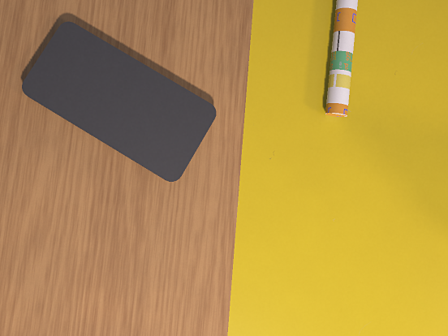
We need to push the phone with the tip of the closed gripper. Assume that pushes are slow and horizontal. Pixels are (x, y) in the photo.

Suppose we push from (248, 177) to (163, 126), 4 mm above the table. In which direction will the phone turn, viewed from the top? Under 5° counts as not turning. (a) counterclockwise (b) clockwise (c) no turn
c
